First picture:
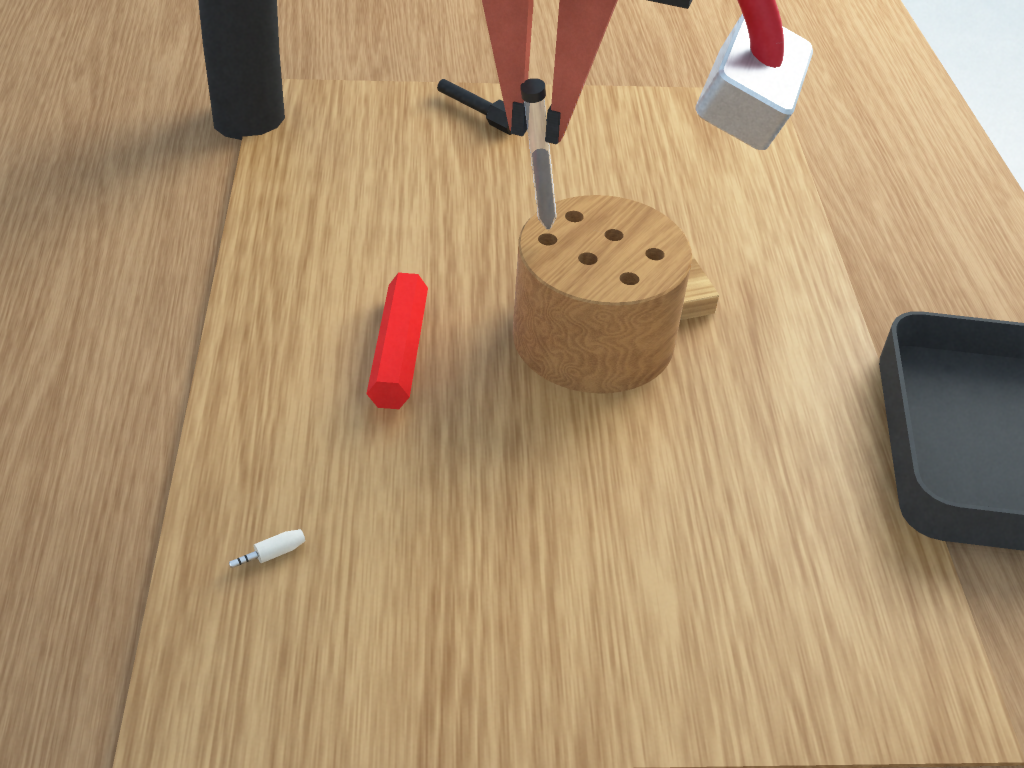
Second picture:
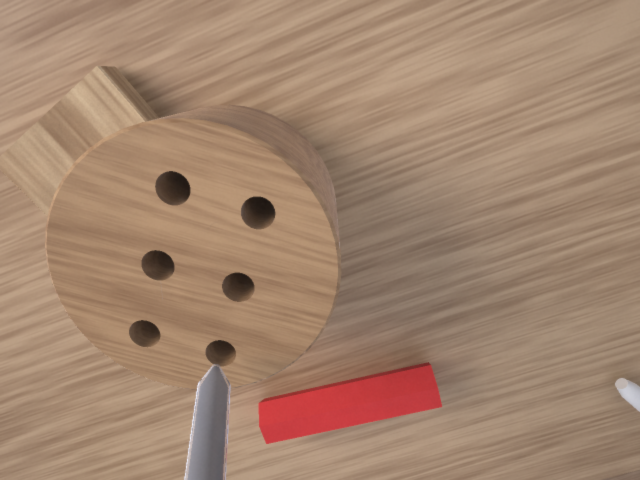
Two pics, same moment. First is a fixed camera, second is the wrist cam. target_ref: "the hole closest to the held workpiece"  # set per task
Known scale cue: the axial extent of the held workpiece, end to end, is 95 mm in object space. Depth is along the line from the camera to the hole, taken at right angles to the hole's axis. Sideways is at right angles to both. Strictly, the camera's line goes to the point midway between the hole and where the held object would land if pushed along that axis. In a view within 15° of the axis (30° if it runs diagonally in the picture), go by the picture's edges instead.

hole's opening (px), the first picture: (547, 239)
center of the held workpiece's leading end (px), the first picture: (548, 228)
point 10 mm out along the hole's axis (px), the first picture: (548, 224)
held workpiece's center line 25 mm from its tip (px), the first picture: (544, 194)
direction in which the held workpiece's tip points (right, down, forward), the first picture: [0.11, 0.61, 0.78]
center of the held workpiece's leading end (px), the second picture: (216, 366)
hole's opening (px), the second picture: (220, 353)
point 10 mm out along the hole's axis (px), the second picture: (213, 371)
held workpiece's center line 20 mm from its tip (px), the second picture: (211, 415)
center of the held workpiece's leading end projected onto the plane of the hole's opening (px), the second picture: (221, 353)
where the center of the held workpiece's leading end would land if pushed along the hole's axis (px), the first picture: (547, 239)

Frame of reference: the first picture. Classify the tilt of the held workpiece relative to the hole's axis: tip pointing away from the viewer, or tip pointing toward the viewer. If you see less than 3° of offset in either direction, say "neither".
away

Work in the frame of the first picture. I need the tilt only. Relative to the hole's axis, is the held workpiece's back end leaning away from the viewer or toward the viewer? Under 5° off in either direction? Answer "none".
toward

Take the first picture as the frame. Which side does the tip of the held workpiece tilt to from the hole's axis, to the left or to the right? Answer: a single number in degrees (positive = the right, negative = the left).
8

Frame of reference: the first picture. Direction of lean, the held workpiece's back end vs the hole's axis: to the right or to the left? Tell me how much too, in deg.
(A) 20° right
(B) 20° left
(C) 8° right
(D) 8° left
D

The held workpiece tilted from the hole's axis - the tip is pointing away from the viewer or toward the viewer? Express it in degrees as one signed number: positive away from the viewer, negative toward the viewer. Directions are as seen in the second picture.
-2

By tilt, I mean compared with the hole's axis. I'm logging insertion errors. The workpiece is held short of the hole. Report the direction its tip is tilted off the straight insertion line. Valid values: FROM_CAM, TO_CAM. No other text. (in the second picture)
TO_CAM
